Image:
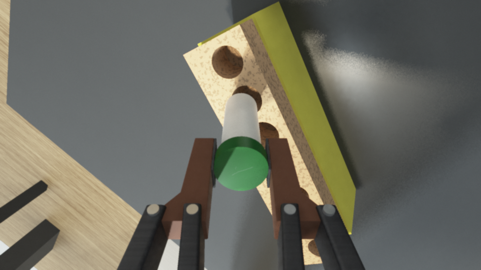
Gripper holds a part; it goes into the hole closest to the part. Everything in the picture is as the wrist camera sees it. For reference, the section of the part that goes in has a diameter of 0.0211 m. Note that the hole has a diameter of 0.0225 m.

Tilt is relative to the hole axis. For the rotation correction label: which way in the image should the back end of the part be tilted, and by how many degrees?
Left, 16°
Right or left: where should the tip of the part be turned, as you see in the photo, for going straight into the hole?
right
